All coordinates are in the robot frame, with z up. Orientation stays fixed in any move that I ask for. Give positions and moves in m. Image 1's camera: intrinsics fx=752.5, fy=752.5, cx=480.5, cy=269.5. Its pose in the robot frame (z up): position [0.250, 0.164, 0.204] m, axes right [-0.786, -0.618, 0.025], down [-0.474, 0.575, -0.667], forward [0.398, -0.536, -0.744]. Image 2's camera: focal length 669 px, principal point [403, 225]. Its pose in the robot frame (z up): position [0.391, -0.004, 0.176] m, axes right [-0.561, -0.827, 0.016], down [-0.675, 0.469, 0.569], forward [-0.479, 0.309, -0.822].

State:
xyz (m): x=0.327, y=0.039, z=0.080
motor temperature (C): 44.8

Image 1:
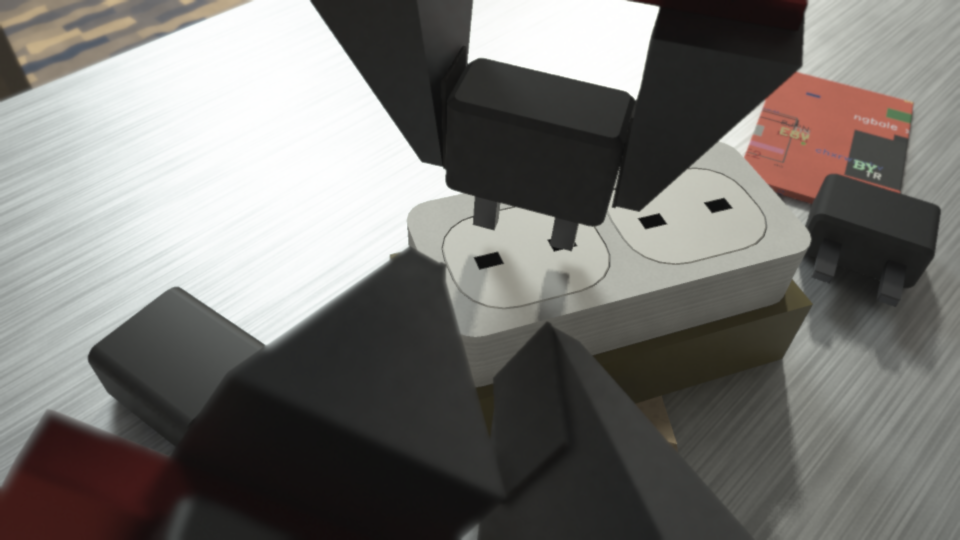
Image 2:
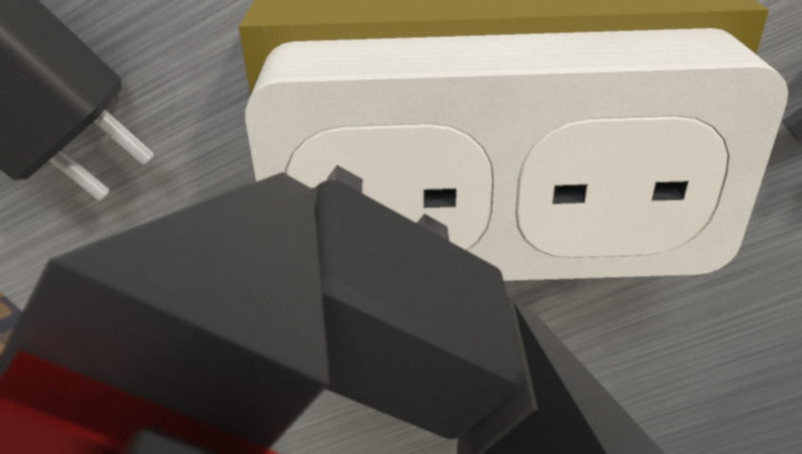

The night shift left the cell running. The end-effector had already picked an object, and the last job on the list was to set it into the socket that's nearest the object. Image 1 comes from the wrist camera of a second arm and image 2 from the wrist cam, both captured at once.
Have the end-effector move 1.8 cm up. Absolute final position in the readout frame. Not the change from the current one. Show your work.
Now at x=0.327, y=0.039, z=0.080
Move by x=0.000, y=0.000, z=0.018
x: 0.327 + 0.000 = 0.327
y: 0.039 + 0.000 = 0.039
z: 0.080 + 0.018 = 0.098
Final answer: x=0.327, y=0.039, z=0.098
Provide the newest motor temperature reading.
44.8 C
